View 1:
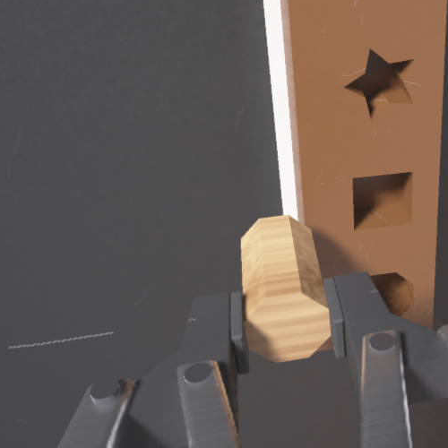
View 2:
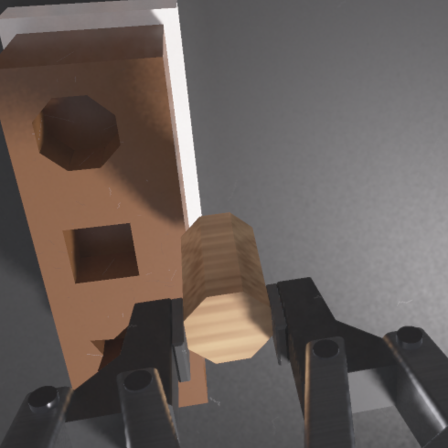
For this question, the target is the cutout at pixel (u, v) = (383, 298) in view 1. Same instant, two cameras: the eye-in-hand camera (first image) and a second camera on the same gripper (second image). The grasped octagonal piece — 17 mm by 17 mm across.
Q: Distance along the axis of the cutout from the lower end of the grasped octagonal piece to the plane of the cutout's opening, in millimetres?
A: 8.5 mm
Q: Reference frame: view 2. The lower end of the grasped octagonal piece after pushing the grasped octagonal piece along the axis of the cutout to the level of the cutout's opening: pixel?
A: [216, 226]
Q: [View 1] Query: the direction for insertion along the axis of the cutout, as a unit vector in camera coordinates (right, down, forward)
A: [-0.19, -0.46, 0.87]
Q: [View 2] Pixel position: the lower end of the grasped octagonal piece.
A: [218, 244]
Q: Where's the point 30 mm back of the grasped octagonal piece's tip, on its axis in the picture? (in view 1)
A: [288, 327]
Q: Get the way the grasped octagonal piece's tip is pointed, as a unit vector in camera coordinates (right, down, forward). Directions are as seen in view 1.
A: [-0.19, -0.46, 0.87]
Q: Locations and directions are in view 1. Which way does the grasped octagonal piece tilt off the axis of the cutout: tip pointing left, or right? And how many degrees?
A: 0°
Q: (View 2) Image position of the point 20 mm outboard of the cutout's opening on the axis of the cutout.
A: [64, 174]
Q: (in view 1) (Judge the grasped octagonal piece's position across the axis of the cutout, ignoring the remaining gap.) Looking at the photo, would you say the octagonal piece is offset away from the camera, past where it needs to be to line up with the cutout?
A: No
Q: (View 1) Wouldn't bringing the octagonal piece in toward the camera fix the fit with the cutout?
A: No
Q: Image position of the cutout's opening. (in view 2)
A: [77, 134]
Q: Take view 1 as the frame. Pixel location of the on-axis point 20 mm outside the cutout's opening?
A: [400, 347]
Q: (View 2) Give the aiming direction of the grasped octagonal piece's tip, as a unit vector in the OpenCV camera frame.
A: [-0.19, -0.46, 0.87]
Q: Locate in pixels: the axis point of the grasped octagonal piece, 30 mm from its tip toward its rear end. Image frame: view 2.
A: [229, 326]
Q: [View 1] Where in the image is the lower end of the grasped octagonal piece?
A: [277, 246]
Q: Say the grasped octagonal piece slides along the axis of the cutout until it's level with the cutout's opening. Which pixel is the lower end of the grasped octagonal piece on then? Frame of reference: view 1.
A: [275, 227]
